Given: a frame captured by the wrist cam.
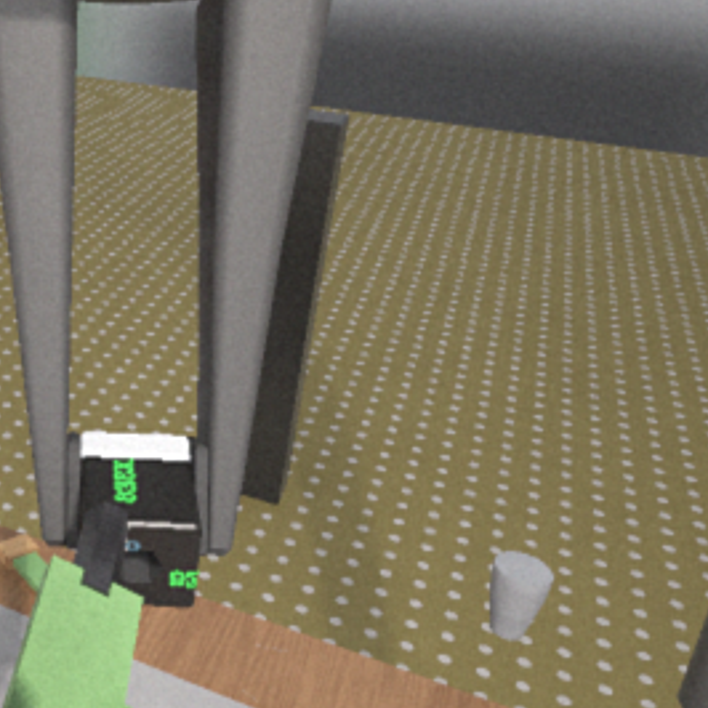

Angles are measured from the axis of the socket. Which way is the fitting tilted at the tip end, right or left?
Right

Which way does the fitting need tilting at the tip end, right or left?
Left

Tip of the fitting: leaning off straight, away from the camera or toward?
Away

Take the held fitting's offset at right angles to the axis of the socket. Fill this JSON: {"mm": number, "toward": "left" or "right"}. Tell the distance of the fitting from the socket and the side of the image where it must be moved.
{"mm": 4.2, "toward": "right"}

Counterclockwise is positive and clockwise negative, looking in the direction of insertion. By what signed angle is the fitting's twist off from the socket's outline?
-20°

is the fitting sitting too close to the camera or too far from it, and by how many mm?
too close to the camera, 12.0 mm

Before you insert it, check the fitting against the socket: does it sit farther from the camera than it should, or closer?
Closer

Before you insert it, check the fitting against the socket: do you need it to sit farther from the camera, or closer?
Farther
